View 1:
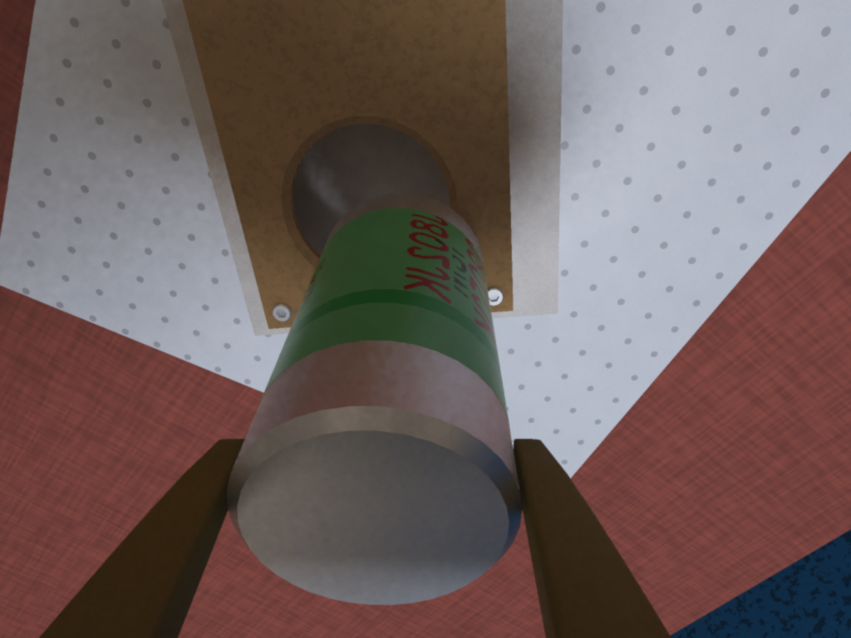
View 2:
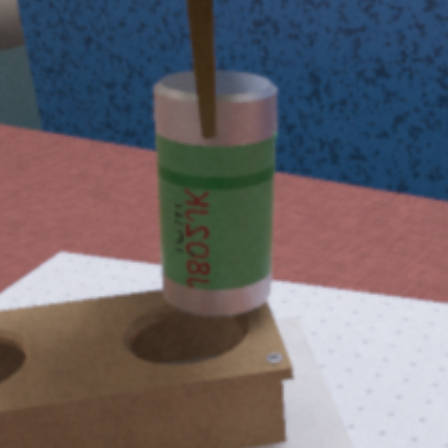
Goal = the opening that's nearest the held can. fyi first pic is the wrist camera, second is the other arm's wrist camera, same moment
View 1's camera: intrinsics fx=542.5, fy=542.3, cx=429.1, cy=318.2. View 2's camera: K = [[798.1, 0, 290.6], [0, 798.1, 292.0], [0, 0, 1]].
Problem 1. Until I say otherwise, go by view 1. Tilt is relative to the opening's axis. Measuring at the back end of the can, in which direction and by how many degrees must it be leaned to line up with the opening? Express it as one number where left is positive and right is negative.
+2°
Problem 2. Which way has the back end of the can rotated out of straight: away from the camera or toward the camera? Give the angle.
Away from the camera, 5°
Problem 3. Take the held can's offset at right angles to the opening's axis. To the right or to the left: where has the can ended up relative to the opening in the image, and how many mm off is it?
To the right, 12.4 mm
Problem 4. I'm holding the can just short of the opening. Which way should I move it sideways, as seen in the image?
Left.
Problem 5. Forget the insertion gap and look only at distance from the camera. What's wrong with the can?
Too far from the camera.
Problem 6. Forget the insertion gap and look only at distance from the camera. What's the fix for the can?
Move it toward the camera.
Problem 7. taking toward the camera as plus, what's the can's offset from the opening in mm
-9.1 mm
